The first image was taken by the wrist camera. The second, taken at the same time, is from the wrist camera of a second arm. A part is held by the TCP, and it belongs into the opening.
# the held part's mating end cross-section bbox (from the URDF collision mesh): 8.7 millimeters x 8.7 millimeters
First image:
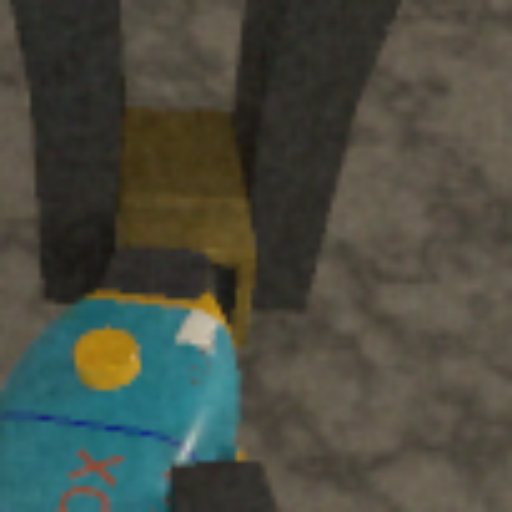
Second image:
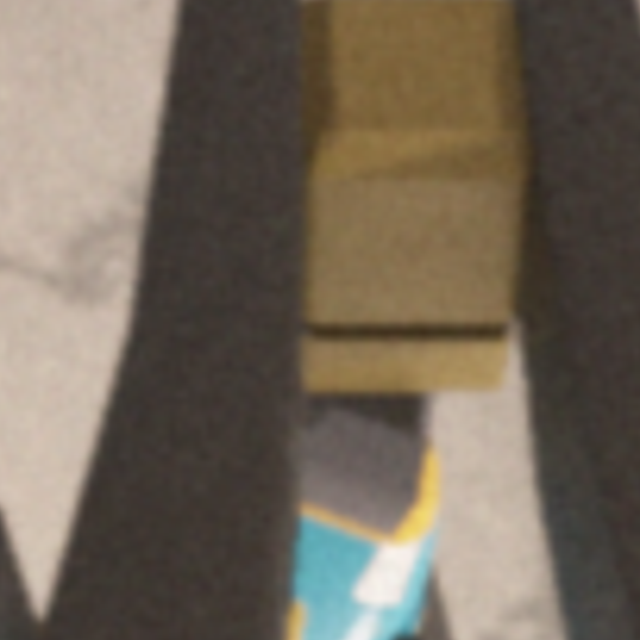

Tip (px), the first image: (177, 271)
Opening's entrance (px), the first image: (184, 302)
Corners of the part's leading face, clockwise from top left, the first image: (146, 245), (202, 250), (209, 297), (153, 291)
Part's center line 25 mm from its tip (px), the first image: (96, 465)
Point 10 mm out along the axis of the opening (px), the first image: (192, 379)
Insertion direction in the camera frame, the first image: [0.07, -0.54, 0.84]
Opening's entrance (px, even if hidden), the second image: (397, 299)
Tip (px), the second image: (383, 382)
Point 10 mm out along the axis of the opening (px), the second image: (391, 383)
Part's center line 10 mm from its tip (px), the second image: (327, 461)
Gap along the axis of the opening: 0.001 m
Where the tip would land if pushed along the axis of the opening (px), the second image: (383, 372)
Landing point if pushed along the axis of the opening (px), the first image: (177, 262)
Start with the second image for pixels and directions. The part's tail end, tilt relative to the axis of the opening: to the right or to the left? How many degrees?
Left, 19°
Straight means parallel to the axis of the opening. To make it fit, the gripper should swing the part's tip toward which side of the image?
Left
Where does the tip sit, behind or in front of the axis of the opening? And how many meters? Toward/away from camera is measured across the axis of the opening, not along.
In front, 0.005 m
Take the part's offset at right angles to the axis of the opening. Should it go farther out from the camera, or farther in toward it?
Farther out from the camera, 5 mm.
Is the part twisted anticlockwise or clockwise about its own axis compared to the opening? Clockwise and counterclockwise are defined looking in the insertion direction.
Anticlockwise
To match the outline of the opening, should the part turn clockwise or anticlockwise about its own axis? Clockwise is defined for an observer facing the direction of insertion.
Clockwise
